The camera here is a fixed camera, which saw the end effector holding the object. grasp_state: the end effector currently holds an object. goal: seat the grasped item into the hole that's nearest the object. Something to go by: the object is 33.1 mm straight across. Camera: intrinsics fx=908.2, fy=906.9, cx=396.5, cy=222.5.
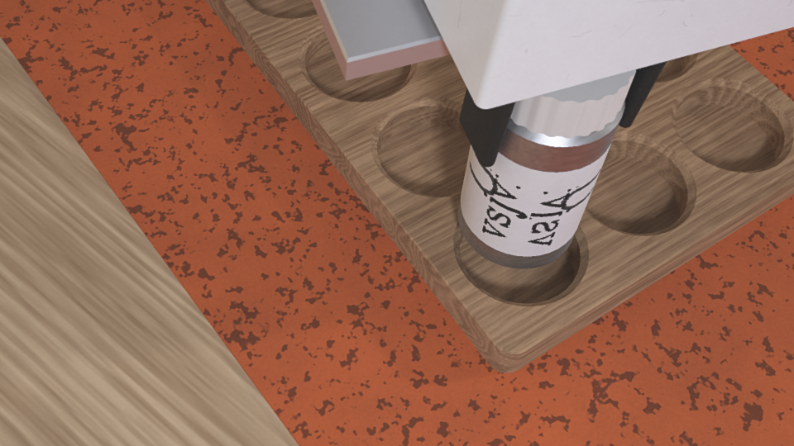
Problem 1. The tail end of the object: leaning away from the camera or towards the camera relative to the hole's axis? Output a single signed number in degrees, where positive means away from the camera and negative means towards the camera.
0.0
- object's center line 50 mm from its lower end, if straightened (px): (549, 106)
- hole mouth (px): (521, 246)
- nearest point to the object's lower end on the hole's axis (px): (523, 238)

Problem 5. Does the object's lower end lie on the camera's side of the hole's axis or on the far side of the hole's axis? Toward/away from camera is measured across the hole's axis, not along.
far side

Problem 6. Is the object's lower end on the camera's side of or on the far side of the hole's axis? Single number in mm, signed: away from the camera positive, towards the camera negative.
4.4
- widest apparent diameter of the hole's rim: 123 px
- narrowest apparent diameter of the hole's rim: 101 px

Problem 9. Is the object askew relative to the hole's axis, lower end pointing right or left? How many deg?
0.0°
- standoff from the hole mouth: 4.3 mm
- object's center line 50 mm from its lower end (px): (549, 106)
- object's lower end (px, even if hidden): (515, 222)
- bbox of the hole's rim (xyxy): [460, 196, 581, 299]

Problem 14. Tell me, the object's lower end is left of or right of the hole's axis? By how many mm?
left, 3.5 mm

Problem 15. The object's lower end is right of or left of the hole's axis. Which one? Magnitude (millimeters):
left, 3.5 mm
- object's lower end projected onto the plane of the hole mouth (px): (513, 230)
